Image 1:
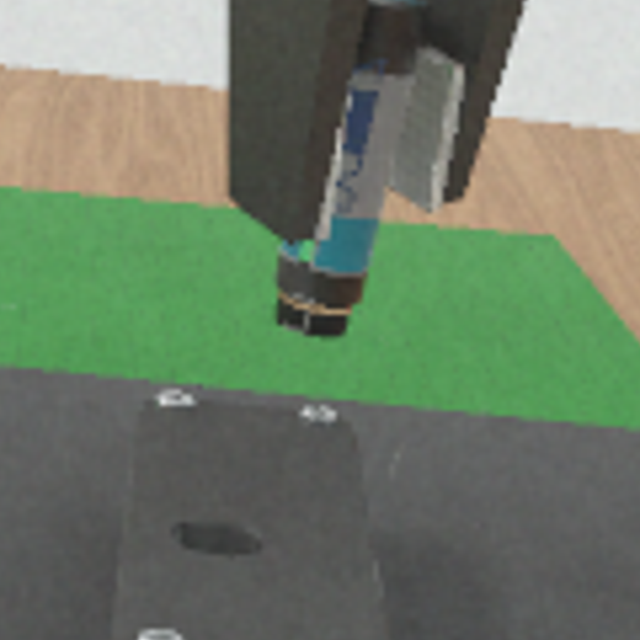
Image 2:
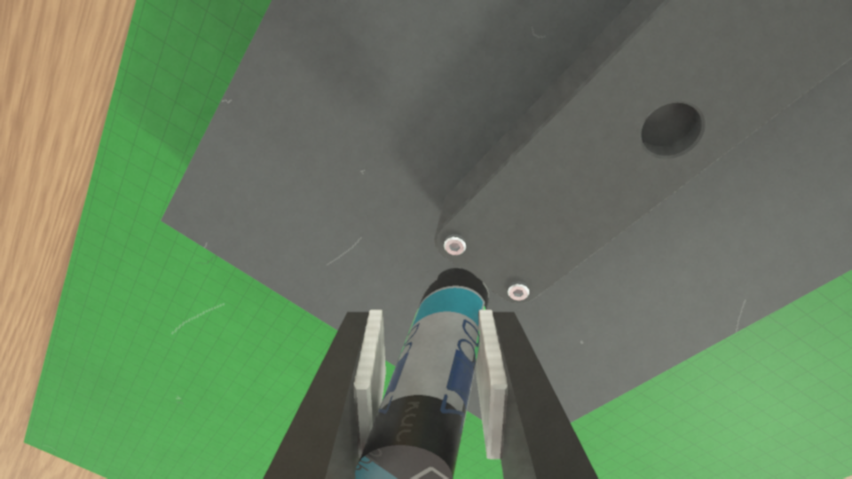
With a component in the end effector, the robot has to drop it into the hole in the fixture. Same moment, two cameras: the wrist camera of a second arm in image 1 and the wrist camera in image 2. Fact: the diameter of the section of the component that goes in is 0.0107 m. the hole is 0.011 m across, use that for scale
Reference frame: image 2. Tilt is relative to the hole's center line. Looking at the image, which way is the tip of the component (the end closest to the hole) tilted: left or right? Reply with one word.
right
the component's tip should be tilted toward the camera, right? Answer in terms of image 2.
yes
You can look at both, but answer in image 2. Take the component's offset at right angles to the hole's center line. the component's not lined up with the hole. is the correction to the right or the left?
to the right
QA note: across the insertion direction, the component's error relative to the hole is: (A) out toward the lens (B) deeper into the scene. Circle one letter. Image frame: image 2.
B
